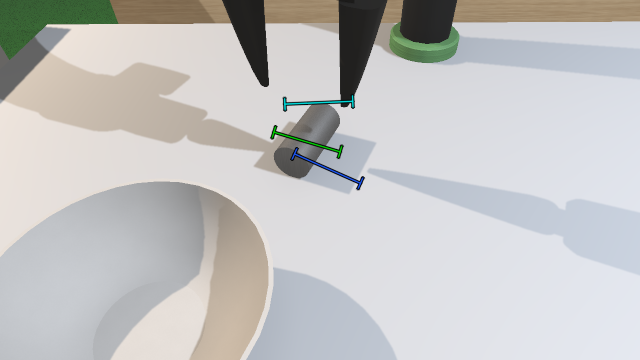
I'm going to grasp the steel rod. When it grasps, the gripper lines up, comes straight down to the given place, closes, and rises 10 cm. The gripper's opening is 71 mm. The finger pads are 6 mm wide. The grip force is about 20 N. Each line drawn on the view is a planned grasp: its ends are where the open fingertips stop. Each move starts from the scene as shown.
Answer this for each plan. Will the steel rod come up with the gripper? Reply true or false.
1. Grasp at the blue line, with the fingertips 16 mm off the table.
false
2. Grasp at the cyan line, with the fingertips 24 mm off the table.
false
